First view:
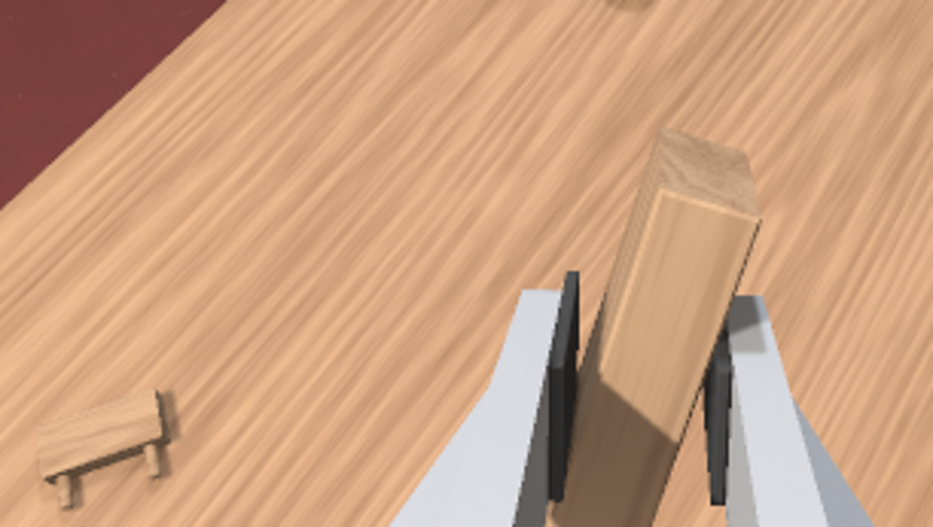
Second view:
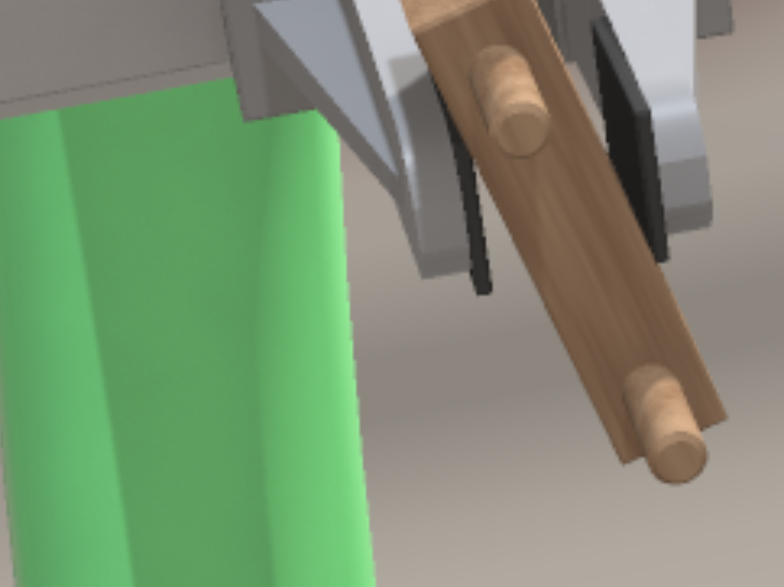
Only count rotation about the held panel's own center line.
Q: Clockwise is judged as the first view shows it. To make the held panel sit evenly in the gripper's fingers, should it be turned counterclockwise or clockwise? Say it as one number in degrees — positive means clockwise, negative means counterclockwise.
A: -15.8
